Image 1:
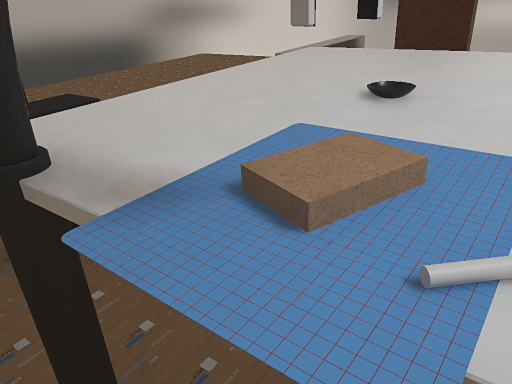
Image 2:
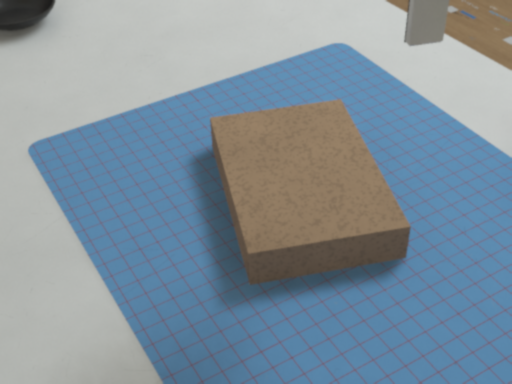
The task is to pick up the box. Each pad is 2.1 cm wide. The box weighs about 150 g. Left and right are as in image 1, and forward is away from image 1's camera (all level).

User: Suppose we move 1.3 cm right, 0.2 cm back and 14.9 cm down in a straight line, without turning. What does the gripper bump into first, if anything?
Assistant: The box
